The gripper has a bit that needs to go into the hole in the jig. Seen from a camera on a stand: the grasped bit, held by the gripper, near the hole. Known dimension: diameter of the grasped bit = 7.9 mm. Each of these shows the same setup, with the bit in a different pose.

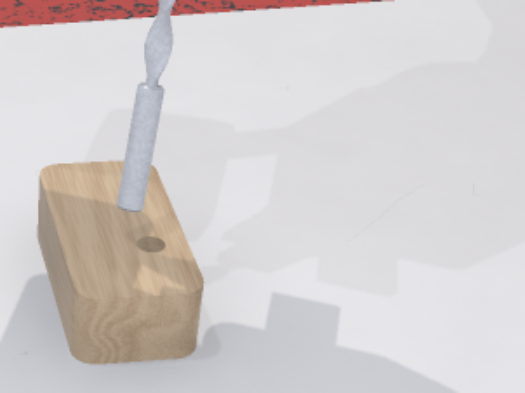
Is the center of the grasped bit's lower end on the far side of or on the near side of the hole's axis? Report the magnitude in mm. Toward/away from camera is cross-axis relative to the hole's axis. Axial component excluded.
Far side, 2.4 mm
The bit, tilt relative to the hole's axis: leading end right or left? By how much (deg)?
Left, 5°
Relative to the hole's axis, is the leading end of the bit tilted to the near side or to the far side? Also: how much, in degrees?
Near side, 19°
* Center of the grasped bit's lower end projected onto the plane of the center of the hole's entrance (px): [127, 238]

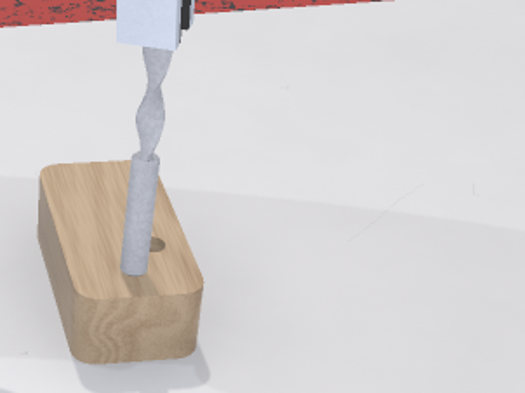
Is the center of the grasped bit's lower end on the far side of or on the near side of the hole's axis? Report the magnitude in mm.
Near side, 15.6 mm
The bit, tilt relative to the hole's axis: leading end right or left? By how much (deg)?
Left, 1°
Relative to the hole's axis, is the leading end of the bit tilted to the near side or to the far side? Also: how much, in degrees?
Near side, 3°
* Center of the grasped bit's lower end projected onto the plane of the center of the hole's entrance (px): [133, 272]

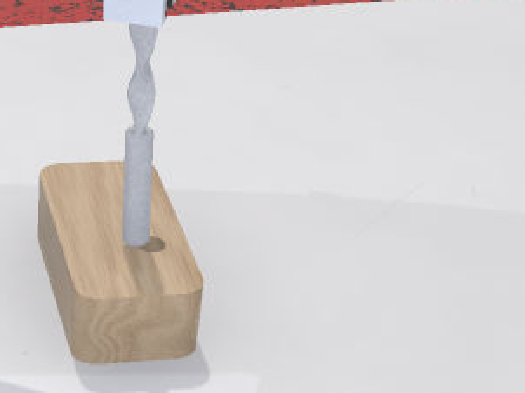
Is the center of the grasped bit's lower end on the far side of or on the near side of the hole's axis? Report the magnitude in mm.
Near side, 1.7 mm
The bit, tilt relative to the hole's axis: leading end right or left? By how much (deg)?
Right, 2°
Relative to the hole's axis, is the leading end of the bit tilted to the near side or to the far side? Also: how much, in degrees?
Near side, 1°
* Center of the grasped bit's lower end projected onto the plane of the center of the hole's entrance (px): [135, 246]

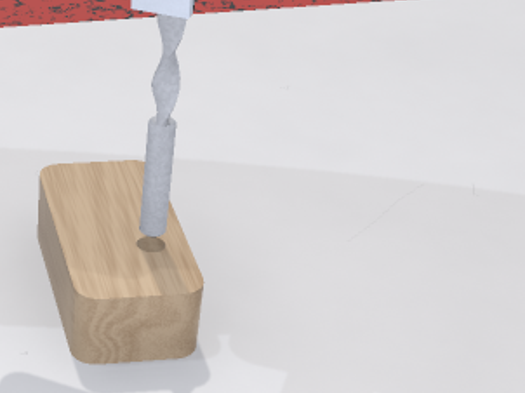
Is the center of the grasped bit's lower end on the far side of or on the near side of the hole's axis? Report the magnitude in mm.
Far side, 0.2 mm
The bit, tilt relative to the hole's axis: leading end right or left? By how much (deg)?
0°
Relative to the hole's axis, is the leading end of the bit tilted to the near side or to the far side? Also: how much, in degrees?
0°
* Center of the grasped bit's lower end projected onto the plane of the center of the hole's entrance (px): [151, 244]
